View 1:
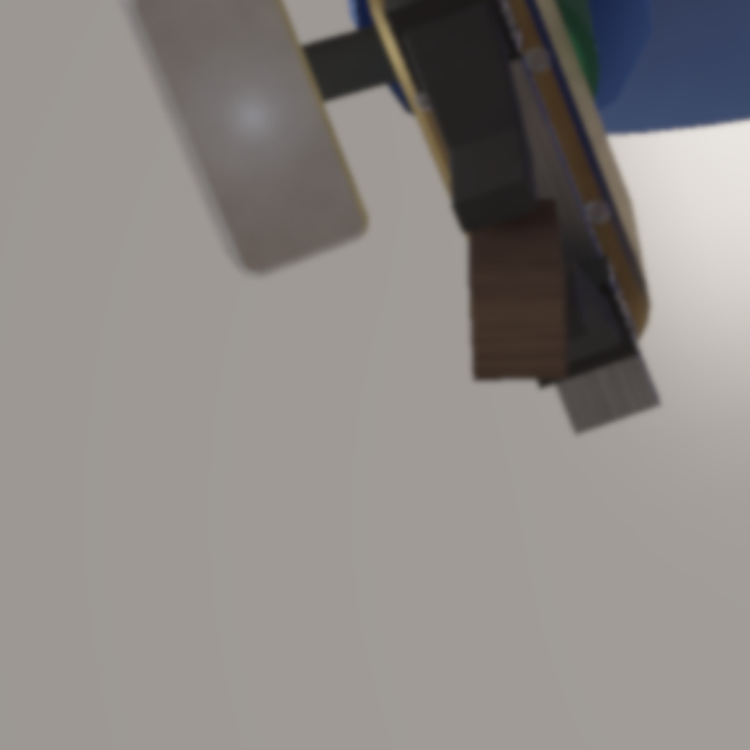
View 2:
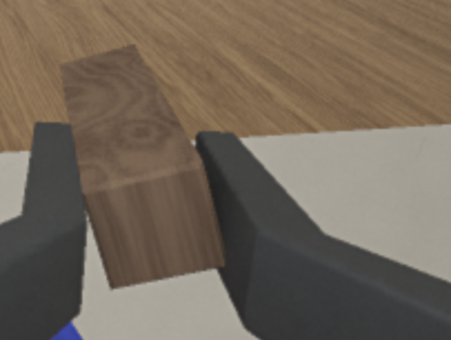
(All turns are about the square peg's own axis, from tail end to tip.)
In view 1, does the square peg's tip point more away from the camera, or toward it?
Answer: toward
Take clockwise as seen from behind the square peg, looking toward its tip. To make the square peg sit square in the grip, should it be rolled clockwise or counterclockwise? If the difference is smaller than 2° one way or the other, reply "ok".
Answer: clockwise
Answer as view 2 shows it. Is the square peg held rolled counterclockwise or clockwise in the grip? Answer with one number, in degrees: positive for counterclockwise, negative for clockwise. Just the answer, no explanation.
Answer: 19
